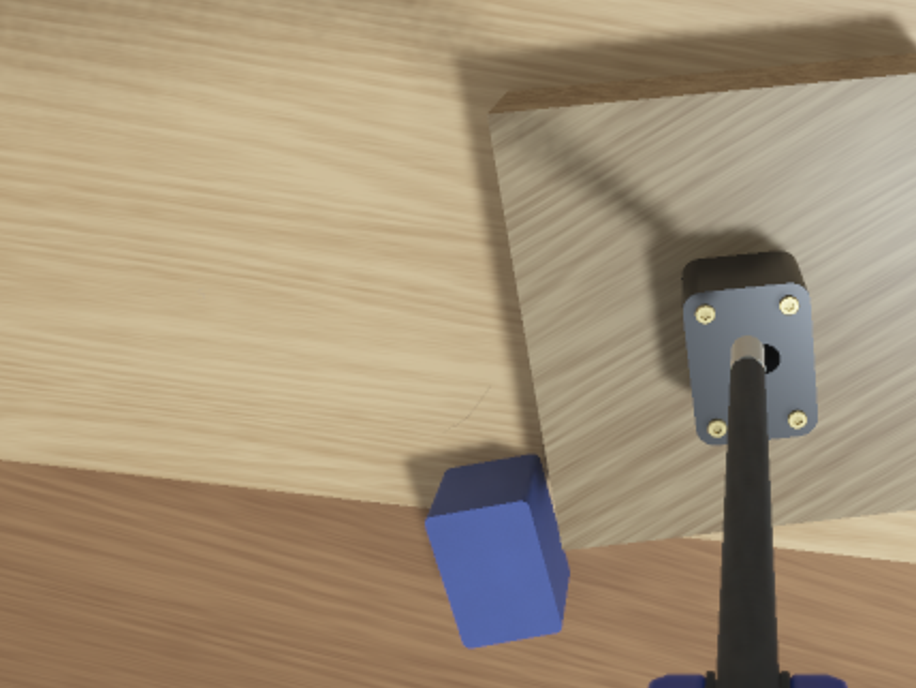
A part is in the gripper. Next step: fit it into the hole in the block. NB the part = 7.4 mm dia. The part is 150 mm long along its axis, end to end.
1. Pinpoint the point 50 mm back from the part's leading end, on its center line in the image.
(747, 446)

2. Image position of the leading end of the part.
(747, 349)

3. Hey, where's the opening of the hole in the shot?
(764, 359)

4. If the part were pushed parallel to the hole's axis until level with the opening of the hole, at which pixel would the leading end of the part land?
(740, 310)

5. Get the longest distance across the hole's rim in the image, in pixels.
33 px

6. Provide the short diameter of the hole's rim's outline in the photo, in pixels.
30 px

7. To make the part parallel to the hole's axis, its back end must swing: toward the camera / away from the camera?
away

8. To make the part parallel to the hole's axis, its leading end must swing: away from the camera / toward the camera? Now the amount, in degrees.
toward, 5°

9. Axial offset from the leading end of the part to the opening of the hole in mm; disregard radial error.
23 mm

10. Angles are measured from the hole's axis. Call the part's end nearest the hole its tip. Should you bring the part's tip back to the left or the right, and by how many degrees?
The left, 3°

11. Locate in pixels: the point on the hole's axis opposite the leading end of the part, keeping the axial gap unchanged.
(773, 401)

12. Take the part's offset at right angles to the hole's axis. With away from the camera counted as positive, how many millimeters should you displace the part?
14 mm

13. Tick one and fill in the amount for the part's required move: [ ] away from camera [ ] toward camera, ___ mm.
Away from camera, 14 mm
